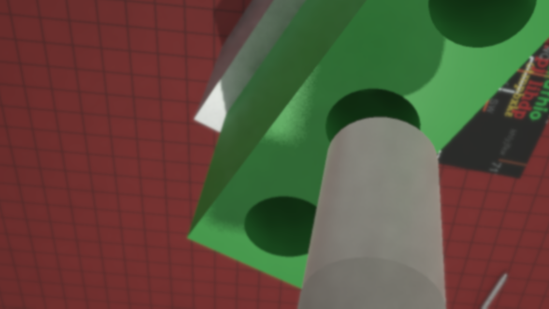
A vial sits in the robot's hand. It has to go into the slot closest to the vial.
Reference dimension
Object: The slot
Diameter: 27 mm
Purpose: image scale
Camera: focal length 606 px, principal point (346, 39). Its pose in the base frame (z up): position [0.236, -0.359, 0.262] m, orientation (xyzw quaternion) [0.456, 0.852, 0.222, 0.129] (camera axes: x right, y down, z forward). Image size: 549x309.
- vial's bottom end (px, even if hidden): (382, 159)
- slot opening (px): (372, 127)
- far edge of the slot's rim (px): (374, 164)
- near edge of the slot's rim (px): (371, 88)
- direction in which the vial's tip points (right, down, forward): [0.10, -0.48, 0.87]
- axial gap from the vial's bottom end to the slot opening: 2.55 cm
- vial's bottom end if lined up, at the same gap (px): (375, 192)
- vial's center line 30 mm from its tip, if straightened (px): (387, 262)
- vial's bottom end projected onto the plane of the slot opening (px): (379, 97)
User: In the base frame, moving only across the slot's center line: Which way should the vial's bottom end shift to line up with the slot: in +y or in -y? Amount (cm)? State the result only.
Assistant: +y, 0.45 cm
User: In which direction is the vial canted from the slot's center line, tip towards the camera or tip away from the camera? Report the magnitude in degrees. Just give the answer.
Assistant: away, 1°
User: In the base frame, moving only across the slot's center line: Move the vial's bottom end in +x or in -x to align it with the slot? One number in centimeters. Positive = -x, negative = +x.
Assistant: -0.95
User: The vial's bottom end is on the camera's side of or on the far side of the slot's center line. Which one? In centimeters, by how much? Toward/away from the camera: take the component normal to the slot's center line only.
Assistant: camera's side, 1.03 cm
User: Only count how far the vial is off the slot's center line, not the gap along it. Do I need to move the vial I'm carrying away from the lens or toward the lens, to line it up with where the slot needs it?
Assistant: I need to move it away from the lens.
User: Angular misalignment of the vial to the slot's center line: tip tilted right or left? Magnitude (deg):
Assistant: right, 4°
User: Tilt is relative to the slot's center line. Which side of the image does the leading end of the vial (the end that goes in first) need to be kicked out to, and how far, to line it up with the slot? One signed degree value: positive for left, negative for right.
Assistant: 4°
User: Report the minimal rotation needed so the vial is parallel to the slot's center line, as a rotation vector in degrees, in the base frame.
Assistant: [-4, -2, 0]
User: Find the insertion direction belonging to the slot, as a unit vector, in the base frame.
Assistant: [0.00, 0.00, -1.00]
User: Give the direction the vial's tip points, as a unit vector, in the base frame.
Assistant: [-0.03, 0.07, -1.00]
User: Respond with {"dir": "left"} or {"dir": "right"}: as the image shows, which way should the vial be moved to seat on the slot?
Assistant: {"dir": "left"}
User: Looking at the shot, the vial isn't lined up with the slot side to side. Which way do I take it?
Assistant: Left
